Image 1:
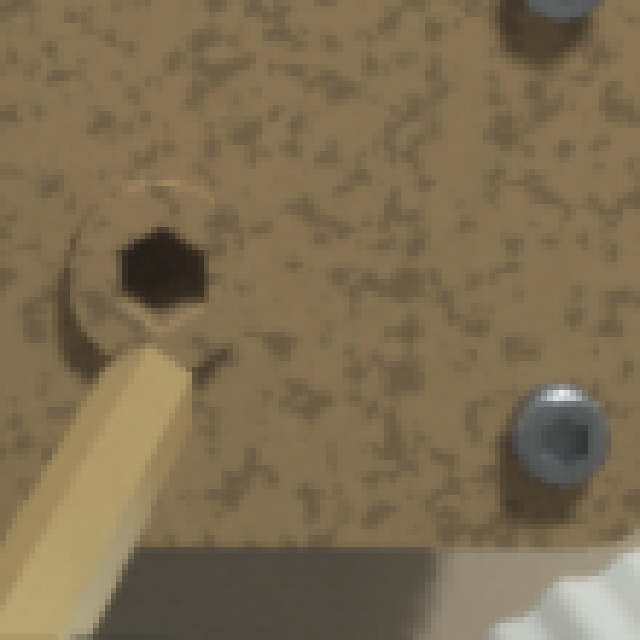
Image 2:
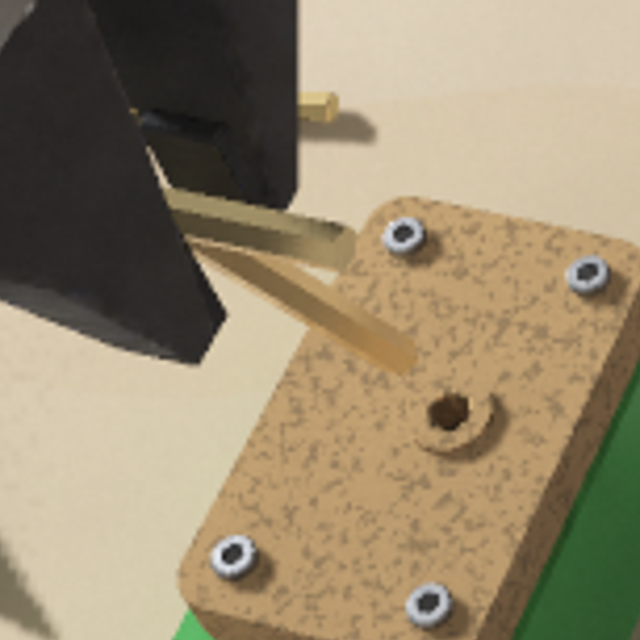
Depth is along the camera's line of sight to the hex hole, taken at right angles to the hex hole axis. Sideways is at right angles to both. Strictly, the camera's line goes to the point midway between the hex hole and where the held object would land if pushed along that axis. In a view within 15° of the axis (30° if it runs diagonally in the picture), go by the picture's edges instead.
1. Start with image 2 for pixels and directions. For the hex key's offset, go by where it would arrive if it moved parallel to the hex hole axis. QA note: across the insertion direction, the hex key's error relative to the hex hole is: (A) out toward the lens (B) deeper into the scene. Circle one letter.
A
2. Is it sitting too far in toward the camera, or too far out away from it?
Too far in toward the camera
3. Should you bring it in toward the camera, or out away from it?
Out away from it
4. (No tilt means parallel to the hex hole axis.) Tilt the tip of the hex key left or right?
Left
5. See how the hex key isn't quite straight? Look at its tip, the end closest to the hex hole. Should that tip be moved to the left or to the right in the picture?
Left
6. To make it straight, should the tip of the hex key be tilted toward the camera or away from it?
The tip should be tilted 13° toward the camera.
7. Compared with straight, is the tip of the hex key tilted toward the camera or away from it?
The tip is tilted 13° away from the camera.
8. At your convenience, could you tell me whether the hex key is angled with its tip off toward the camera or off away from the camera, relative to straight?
Away
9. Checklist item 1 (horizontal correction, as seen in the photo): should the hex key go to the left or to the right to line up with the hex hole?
Right
